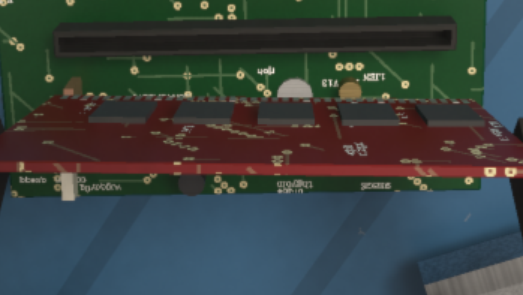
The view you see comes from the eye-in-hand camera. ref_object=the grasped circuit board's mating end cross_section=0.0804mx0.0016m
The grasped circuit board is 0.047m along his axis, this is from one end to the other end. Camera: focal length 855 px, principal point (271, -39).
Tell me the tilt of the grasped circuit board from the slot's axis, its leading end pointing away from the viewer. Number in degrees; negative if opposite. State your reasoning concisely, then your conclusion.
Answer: Leading end at (263, 101)
30 mm back along its center line: (259, 138)
If it were straight, that would be at (260, 170)
The difference has a component of 30.3 px toward the viewer
At about 5.9 px/mm, that's 30.3 / 5.9 = 5.1 mm
Its back end leans asin(5.1 / 30) = 10° that way, so its leading end points away from the viewer
So: 10

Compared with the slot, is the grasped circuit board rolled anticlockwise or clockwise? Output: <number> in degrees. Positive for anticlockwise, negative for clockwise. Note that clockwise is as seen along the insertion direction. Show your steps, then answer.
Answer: Across its leading end, its midline runs from (64, 99) to (463, 103)
Matched to the slot, that would run from (64, 104) to (463, 97)
So it's rolled about 2° clockwise
So: -2

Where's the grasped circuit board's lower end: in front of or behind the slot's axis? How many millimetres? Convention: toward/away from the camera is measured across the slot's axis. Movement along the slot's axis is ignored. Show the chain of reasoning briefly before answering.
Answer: Leading end at (263, 101), slot at (254, 41)
Gap along the axis ≈ 16.1 mm
Pushed straight in, it lands at (264, 73)
Its miss has a component of 31.0 px away from the viewer
Scale that way ≈ 4.54 px/mm
Offset = 31.0 / 4.54 = 6.8 mm
So: Behind, 6.8 mm

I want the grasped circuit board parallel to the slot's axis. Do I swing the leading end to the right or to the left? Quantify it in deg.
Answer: Left, 1°

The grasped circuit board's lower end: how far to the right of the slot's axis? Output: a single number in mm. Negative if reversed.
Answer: 2.5

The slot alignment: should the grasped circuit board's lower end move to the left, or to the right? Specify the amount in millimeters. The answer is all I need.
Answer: Left, 2.5 mm
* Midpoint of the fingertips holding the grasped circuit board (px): (259, 135)
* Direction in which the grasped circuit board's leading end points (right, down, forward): [0.01, -0.04, 1.00]
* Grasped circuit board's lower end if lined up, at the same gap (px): (252, 66)
